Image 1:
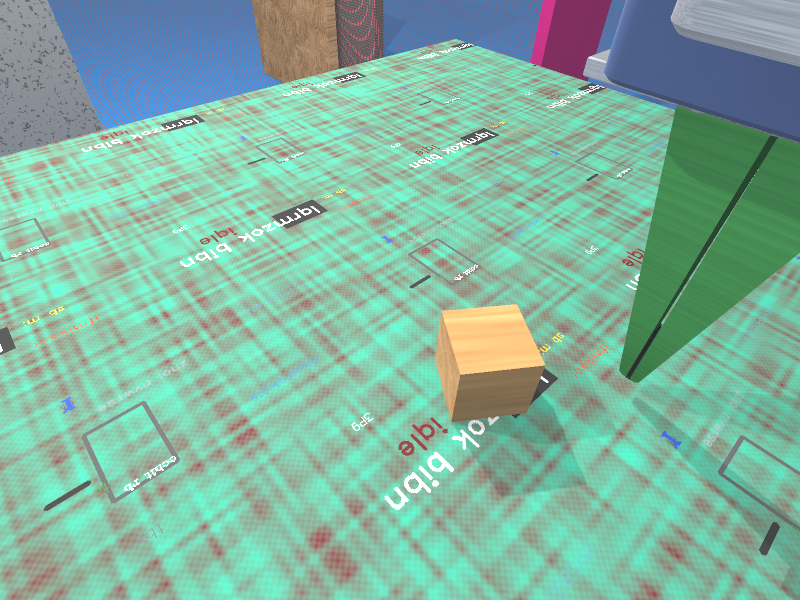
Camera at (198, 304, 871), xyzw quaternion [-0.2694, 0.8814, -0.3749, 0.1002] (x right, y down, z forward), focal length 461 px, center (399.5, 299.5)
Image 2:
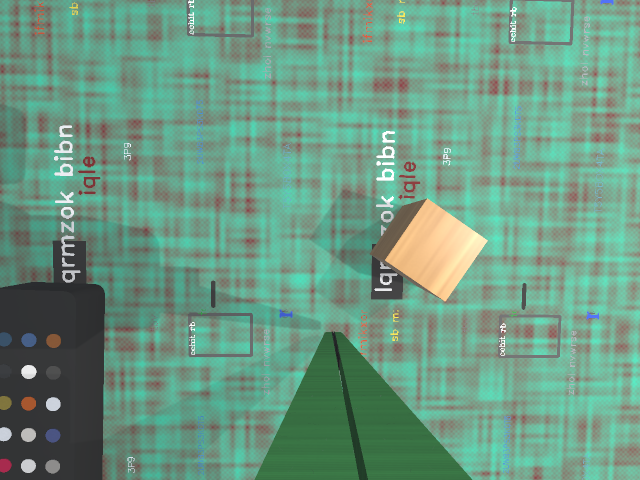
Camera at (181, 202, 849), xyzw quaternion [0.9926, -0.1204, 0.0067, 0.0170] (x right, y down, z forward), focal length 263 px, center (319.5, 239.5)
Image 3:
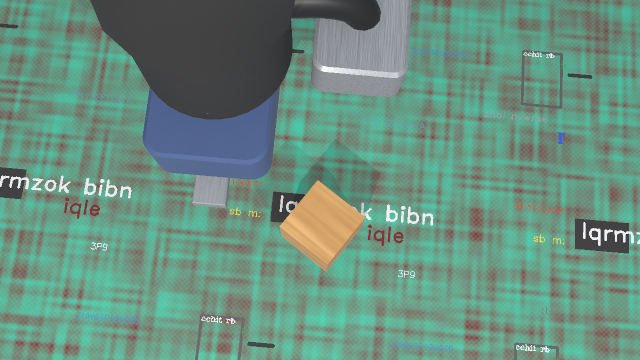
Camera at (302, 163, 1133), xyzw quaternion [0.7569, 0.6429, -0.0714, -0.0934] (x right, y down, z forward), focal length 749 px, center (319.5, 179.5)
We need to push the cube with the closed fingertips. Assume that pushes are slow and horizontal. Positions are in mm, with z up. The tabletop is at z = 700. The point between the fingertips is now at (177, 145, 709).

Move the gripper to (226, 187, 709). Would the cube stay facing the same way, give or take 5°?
No.
